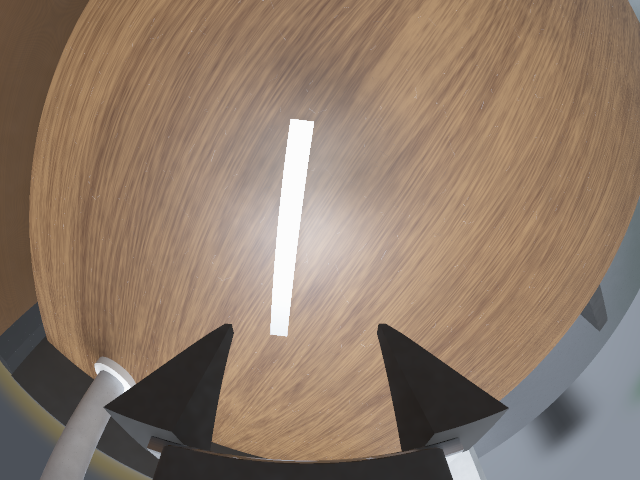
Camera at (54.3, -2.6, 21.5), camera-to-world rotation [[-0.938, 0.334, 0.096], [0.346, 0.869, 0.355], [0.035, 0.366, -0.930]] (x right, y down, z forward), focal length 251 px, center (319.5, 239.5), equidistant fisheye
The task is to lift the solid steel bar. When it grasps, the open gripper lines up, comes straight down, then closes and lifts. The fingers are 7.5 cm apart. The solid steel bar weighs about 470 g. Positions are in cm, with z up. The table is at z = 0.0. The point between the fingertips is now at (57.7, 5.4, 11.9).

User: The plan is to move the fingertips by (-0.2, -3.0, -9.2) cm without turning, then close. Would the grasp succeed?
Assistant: No

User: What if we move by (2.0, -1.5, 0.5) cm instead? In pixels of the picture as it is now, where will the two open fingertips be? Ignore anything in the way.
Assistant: (184, 320) and (333, 326)

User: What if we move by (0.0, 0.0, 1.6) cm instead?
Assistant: (224, 350) and (385, 350)

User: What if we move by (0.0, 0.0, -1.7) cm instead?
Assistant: (239, 309) and (371, 309)

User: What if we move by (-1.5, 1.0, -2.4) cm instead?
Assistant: (271, 308) and (395, 305)
